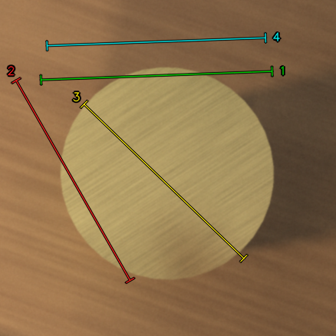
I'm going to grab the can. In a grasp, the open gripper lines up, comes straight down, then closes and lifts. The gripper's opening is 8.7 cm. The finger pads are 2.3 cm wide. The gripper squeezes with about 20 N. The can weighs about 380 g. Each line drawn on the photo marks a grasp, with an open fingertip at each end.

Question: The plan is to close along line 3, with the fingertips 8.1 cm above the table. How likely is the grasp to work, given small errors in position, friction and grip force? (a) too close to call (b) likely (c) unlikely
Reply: b
